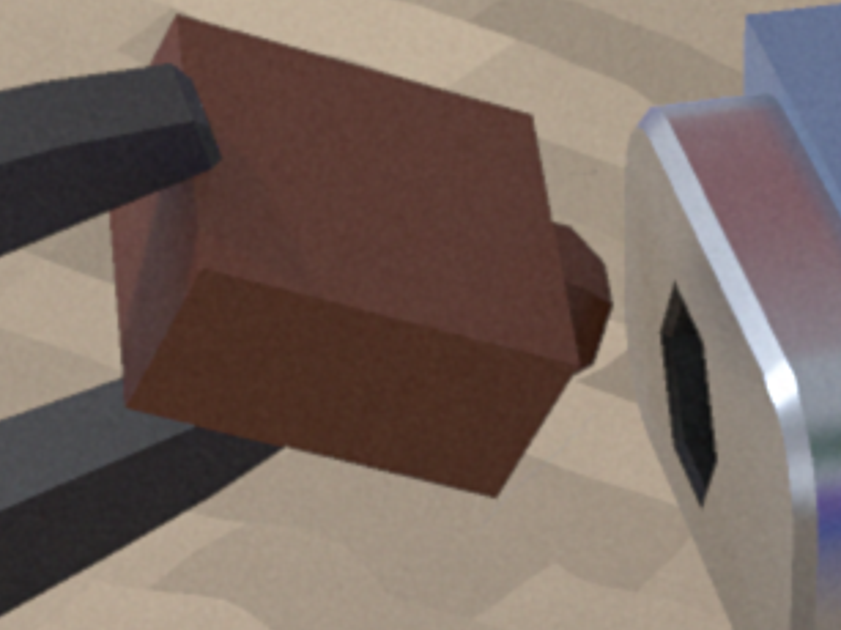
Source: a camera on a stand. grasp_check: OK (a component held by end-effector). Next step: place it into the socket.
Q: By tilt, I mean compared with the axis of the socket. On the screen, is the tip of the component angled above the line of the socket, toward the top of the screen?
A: No
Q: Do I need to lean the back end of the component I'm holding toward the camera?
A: No.
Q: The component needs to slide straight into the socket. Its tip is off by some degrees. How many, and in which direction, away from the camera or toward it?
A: 13.1 degrees, away from the camera.
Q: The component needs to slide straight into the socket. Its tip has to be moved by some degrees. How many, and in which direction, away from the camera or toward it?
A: 13.1 degrees, toward the camera.
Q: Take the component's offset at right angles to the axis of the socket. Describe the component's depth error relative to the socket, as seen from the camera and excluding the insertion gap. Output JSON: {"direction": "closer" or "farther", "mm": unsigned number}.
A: {"direction": "farther", "mm": 7.8}
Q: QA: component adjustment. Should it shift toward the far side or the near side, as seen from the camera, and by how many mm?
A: Near side, 7.8 mm
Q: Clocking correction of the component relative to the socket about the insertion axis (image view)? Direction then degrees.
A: CCW 11.0 deg
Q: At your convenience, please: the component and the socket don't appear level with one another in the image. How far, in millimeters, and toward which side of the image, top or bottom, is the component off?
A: Toward the top, 7.3 mm
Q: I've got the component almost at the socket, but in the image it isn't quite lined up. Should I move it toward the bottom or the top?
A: bottom
